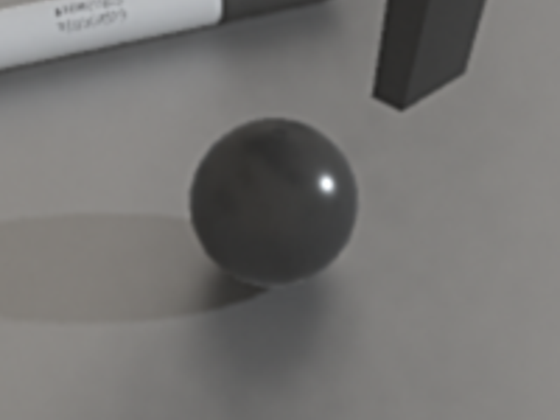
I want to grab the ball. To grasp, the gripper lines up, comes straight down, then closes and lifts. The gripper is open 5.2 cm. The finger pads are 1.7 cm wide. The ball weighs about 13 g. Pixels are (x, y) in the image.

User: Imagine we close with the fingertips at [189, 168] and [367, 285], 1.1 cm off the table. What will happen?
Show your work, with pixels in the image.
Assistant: Way in: clear.
The fingers overlap it by 2.4 cm from their tips.
Width at the pads: 3.4 cm
Once gripped, the pads press on it head-on.
Weight: about 13 g
Center of mass: [273, 202], 0.1 cm horizontally from the middle of where it's gripped
The pads can hold that.
Answer: It's held firmly, and lifts cleanly.
